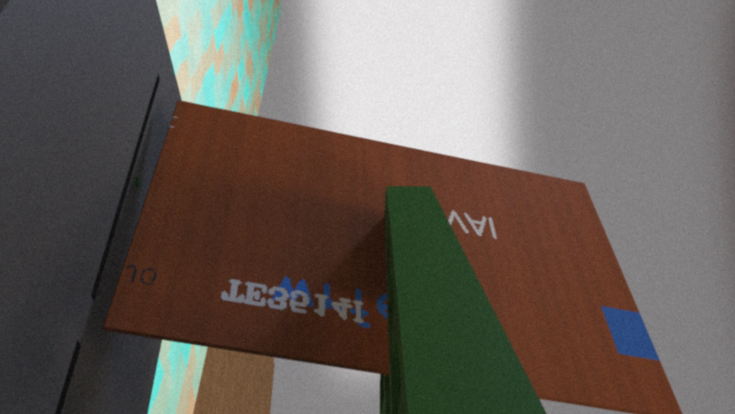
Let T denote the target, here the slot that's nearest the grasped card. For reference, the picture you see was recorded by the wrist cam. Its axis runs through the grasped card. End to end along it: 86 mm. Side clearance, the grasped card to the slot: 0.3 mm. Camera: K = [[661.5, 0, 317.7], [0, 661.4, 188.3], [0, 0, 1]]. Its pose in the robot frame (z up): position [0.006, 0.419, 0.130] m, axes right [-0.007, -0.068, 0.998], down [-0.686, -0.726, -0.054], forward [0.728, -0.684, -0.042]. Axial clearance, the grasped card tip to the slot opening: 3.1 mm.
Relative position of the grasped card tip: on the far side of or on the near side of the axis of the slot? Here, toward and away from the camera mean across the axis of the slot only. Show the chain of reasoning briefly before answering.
Tip at (147, 193), slot at (131, 167)
Gap along the axis ≈ 3.1 mm
Pushed straight in, it lands at (128, 194)
Its miss has a component of 4.9 px to the near side
Scale that way ≈ 1.96 px/mm
Offset = 4.9 / 1.96 = 2.5 mm
=> Near side

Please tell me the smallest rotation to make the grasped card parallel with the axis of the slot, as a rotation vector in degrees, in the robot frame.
[-17, 2, 0]

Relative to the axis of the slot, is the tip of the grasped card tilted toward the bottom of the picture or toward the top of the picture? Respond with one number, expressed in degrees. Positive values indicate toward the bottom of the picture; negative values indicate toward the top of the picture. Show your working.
Tip at (147, 193)
50 mm back along its center line: (436, 247)
If it were straight, that would be at (453, 177)
The difference has a component of 73.0 px toward the bottom of the picture
At about 5.96 px/mm, that's 73.0 / 5.96 = 12.2 mm
Its back end leans asin(12.2 / 50) = 14° that way, so its tip points toward the top of the picture
=> -14

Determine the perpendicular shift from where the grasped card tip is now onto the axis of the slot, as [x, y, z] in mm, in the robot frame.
[4.9, 1.7, 0.0]

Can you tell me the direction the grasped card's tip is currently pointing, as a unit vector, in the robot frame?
[0.04, 0.29, -0.96]

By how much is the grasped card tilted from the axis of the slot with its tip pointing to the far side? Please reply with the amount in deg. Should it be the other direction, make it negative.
-10

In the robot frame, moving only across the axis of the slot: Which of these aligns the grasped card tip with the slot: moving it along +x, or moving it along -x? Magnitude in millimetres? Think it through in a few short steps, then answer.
Move toward the bottom of the picture ≈ -4.5 mm, along [-0.66, -0.75, 0.00]
Move to the far side ≈ 2.5 mm, along [0.75, -0.66, 0.00]
x: -4.5 × -0.66 + 2.5 × 0.75 = 4.8 mm
=> +x, 4.8 mm

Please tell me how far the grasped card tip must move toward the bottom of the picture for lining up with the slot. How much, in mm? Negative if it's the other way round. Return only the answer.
-4.5

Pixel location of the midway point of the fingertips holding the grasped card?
(404, 220)

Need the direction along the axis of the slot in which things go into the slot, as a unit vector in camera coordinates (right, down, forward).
[-1.00, 0.05, 0.04]

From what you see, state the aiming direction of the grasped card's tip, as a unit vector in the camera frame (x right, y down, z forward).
[-0.97, -0.19, -0.13]

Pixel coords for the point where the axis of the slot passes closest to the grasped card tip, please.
(149, 166)
